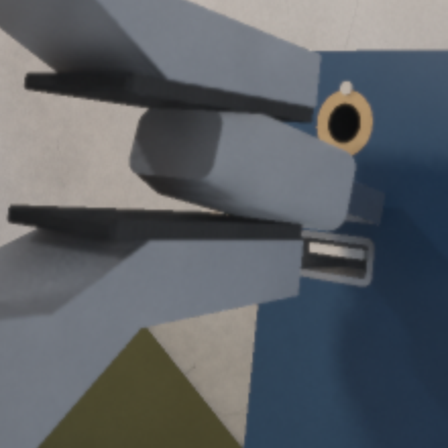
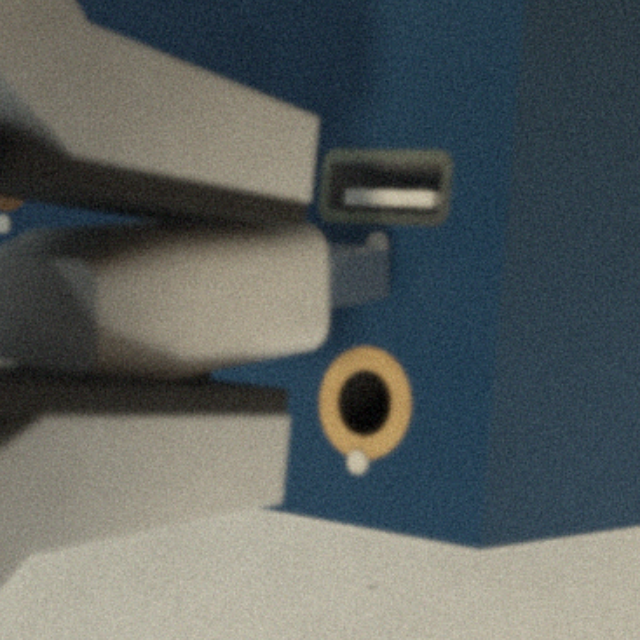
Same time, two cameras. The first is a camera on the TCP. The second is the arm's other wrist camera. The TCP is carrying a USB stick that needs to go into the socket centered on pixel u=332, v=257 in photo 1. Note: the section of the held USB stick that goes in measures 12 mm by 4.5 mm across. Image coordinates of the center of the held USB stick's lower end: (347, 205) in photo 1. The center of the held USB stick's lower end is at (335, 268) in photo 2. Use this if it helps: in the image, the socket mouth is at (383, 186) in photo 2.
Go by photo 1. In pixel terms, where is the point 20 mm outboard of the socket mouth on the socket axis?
(238, 259)
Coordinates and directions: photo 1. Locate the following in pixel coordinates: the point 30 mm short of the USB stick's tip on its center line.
(206, 154)
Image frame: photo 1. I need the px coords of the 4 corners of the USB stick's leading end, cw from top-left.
(316, 186), (386, 192), (380, 225), (310, 216)
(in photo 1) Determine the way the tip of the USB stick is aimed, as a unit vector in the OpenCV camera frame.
[0.53, 0.29, 0.79]
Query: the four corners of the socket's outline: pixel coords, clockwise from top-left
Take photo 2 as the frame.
(331, 159), (443, 161), (438, 215), (327, 210)
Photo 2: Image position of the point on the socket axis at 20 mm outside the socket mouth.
(241, 155)
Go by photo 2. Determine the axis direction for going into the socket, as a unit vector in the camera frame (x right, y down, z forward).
[0.56, 0.13, 0.82]
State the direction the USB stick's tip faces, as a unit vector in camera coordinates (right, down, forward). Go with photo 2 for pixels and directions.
[0.58, -0.04, 0.81]
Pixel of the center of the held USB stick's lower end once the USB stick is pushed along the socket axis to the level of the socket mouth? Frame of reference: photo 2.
(347, 270)
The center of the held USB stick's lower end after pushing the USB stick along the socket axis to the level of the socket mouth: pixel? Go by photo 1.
(355, 205)
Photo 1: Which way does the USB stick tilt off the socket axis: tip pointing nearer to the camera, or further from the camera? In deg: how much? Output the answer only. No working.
Further, 1°
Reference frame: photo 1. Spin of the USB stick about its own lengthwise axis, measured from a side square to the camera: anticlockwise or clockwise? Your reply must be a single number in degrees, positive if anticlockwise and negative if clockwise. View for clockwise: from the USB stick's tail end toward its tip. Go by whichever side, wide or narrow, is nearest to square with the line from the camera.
11
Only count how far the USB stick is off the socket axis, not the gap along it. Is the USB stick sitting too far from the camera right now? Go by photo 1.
No
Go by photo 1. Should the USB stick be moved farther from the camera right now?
Yes
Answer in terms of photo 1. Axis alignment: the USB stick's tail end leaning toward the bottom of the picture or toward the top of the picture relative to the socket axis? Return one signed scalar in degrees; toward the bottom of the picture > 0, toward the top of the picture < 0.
-9
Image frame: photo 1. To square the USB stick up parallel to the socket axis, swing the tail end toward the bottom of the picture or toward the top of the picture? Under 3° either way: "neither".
Down
